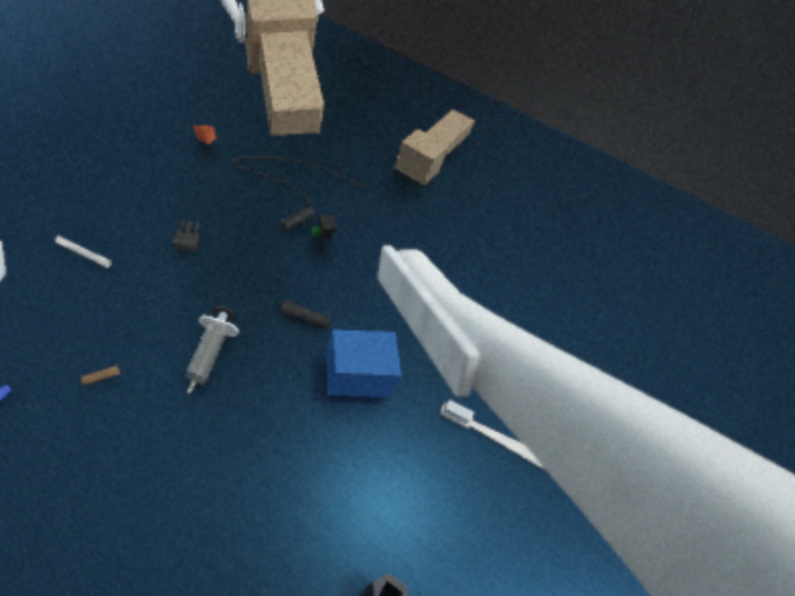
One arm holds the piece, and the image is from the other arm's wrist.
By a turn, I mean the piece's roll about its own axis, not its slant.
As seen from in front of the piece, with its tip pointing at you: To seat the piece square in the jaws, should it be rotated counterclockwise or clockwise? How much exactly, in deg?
counterclockwise, 19°

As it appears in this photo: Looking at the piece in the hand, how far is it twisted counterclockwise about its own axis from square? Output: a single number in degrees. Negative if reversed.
-19
